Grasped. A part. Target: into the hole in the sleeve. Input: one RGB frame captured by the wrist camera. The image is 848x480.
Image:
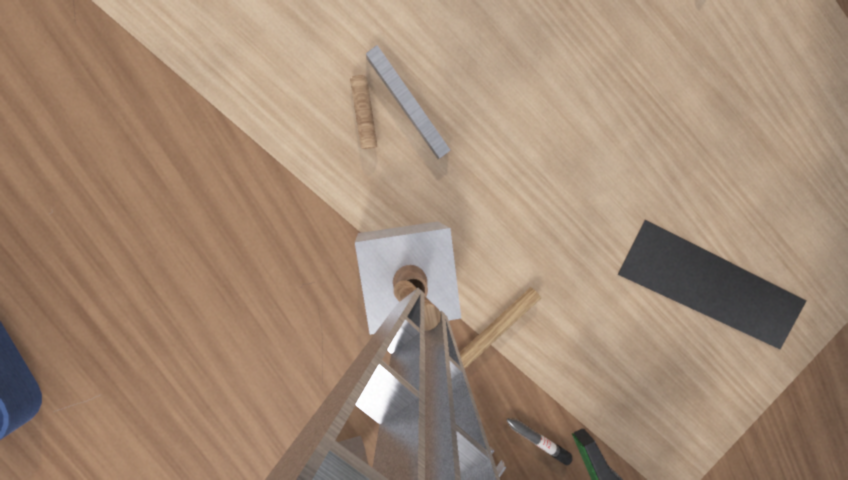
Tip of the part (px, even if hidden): [403, 290]
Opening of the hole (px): [413, 290]
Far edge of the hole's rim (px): [416, 301]
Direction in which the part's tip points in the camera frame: [-0.29, -0.13, 0.95]
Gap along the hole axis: 5.4 mm
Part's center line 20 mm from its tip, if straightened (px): [406, 302]
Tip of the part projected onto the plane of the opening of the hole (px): [402, 287]
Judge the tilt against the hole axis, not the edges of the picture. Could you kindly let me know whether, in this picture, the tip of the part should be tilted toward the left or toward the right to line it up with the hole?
The tip should be tilted toward the right.
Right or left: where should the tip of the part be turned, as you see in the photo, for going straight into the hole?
right
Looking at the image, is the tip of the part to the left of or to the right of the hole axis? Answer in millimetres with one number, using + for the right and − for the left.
-4.6
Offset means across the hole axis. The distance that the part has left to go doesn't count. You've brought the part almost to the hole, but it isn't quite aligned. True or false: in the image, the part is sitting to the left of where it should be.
True
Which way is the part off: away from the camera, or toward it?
toward
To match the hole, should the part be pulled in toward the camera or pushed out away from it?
Pushed out
